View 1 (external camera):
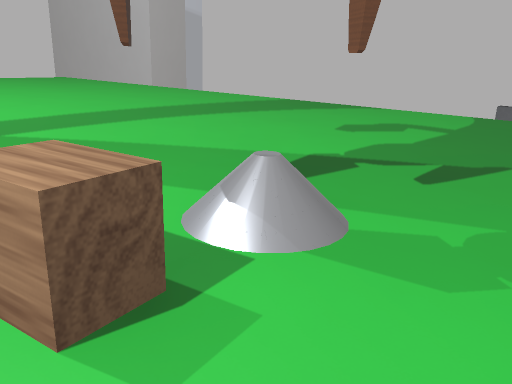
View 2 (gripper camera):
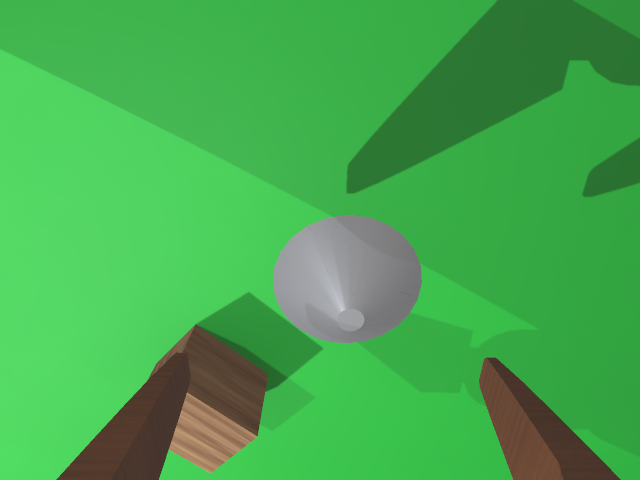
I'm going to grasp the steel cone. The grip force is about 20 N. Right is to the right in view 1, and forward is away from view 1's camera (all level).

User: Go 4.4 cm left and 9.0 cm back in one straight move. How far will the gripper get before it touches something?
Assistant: All the way
